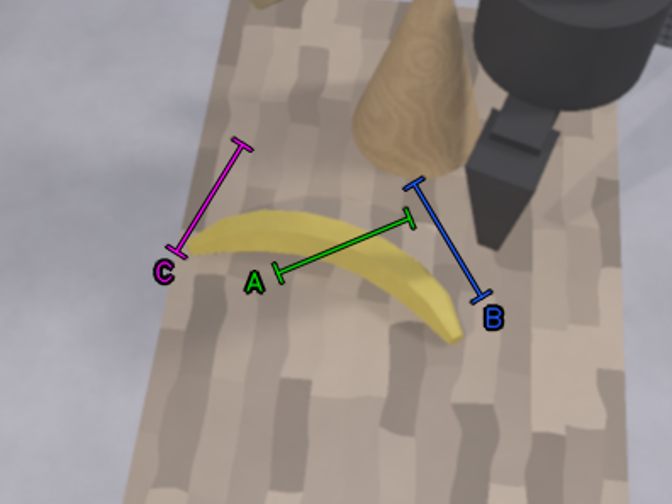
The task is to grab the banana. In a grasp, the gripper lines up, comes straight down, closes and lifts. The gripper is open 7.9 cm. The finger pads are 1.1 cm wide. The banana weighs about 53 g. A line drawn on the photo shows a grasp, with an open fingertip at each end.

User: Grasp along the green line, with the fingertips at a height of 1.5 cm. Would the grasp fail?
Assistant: Yes
